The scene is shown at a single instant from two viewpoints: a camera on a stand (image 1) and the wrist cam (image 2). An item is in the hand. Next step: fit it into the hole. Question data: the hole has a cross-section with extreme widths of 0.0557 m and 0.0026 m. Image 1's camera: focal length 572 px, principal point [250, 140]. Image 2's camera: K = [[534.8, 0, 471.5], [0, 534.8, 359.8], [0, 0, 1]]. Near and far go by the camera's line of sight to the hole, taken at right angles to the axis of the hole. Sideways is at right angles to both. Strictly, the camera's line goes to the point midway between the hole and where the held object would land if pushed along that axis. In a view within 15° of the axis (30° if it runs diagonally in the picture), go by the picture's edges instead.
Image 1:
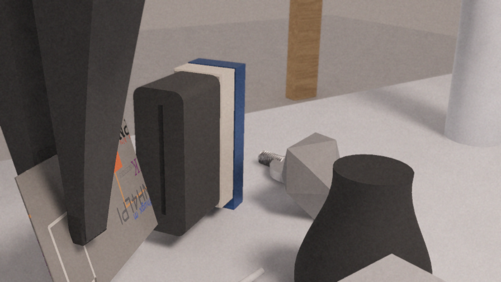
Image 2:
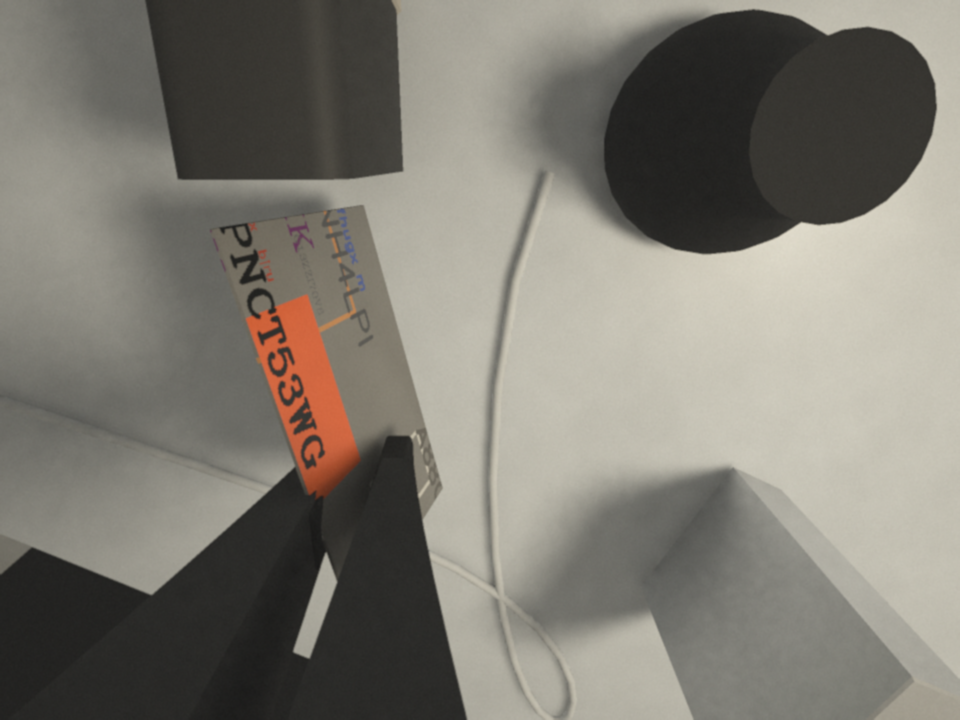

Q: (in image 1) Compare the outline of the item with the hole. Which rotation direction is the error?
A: Counterclockwise

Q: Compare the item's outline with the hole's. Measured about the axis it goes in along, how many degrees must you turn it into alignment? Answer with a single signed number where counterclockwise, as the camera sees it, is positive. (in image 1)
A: -17 degrees

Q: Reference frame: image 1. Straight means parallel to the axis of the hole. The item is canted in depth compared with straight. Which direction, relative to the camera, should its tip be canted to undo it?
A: Toward the camera

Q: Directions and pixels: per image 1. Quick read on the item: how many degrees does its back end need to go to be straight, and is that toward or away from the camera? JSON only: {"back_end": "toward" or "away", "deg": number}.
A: {"back_end": "away", "deg": 13}

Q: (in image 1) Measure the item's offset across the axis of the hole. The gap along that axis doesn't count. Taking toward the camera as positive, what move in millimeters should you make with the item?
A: 7.1 mm

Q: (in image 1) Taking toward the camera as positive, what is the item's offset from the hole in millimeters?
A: -7.1 mm

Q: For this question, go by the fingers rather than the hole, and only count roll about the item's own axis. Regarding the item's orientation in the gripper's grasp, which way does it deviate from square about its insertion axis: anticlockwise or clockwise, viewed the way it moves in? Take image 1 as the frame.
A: Anticlockwise

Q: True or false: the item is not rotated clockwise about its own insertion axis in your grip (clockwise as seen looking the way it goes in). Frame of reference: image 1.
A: True
